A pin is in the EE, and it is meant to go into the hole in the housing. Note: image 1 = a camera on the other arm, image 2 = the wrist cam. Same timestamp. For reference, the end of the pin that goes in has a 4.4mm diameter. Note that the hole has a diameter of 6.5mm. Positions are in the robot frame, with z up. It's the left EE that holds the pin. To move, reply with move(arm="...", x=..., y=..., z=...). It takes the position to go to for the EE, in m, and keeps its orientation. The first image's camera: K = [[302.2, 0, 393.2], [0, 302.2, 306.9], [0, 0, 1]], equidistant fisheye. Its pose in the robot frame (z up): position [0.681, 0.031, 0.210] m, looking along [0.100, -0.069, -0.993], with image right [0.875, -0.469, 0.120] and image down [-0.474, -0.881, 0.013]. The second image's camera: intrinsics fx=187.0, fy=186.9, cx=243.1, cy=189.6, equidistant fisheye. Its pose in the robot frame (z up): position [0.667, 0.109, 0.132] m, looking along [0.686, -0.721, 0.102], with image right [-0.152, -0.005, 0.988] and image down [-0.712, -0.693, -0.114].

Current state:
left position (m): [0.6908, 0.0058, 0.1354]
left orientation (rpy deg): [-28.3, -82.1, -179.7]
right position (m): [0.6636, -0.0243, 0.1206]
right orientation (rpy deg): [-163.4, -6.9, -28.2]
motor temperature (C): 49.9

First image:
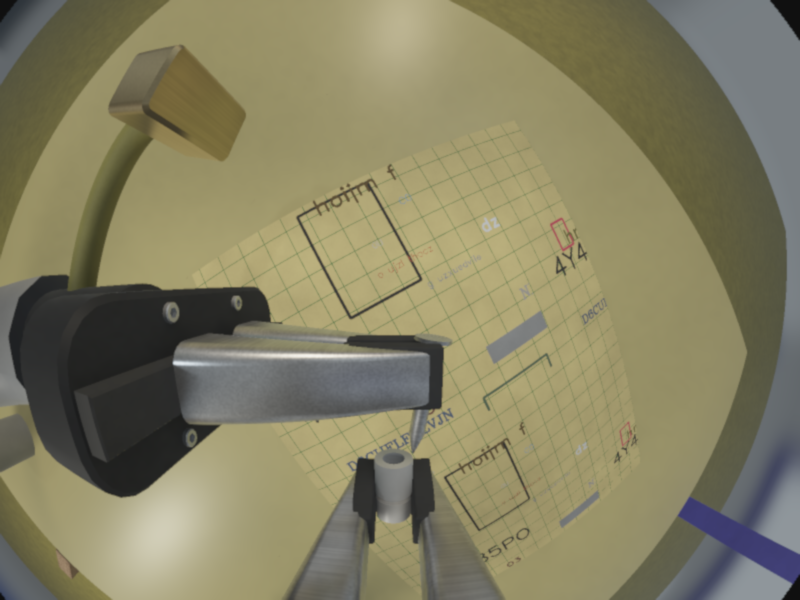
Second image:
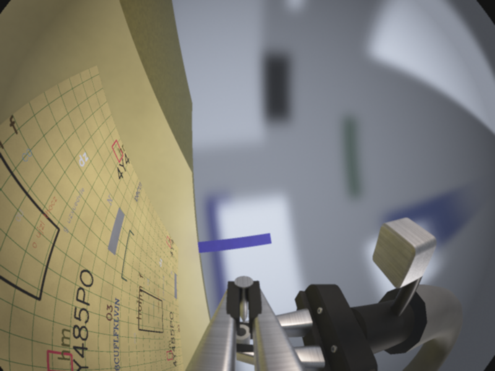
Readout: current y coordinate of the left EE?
0.0058
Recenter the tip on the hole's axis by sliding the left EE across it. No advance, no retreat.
move(arm="left", x=0.6863, y=0.0083, z=0.1329)
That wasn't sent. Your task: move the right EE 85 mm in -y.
move(arm="right", x=0.6636, y=-0.1093, z=0.1206)
